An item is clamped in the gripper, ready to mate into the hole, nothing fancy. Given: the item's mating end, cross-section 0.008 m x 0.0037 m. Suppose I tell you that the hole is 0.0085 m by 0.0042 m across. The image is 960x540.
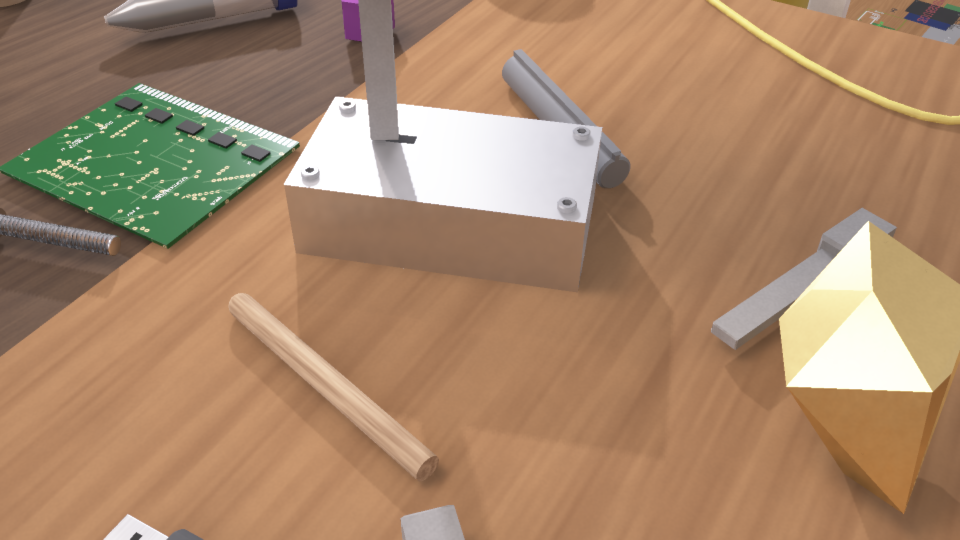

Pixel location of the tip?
(384, 137)
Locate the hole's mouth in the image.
(401, 138)
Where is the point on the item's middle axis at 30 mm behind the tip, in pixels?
(377, 41)
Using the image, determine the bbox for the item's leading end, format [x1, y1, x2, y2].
[370, 133, 399, 140]
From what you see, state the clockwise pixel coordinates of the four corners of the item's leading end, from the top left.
(371, 133), (399, 133), (398, 140), (370, 140)
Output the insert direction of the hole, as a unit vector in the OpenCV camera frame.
[-0.01, 0.74, 0.67]
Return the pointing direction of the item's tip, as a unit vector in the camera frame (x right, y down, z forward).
[-0.01, 0.74, 0.67]
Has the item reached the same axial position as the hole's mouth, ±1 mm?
yes
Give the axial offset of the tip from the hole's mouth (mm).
0 mm
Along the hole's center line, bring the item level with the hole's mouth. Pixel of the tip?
(384, 137)
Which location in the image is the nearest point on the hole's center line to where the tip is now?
(401, 138)
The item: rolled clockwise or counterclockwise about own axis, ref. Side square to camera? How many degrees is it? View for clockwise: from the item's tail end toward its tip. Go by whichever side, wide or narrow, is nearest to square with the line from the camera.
clockwise, 5 degrees
